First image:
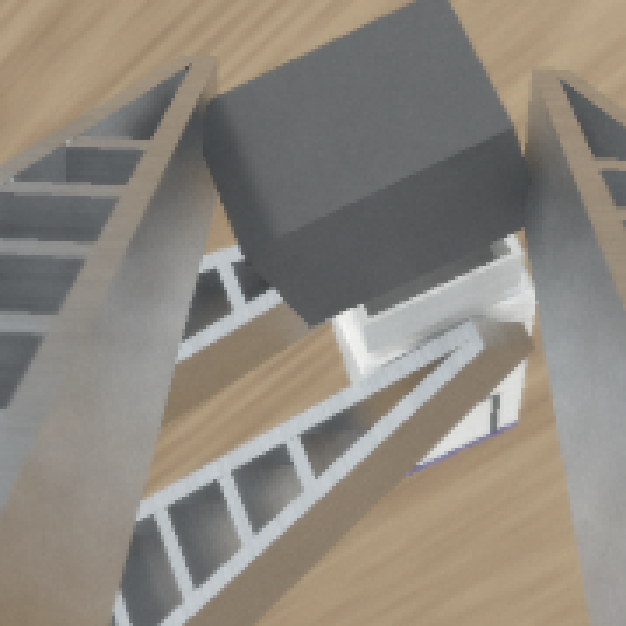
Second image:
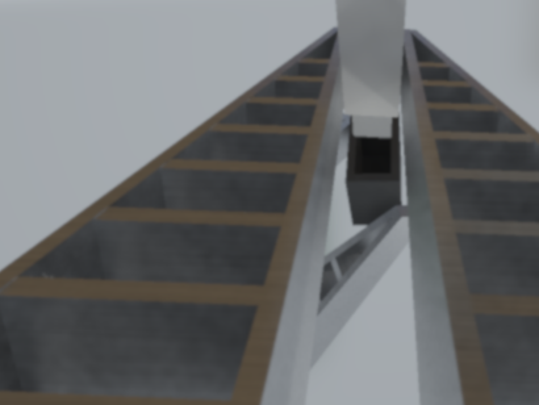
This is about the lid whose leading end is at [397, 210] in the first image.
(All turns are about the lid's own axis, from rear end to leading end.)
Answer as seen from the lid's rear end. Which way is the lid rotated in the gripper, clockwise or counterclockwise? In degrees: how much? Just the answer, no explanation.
24.8 degrees counterclockwise

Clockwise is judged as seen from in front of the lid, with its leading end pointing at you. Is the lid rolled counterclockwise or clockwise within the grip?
Clockwise

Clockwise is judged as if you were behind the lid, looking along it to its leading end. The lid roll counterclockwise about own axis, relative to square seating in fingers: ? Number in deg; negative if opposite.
+24.8
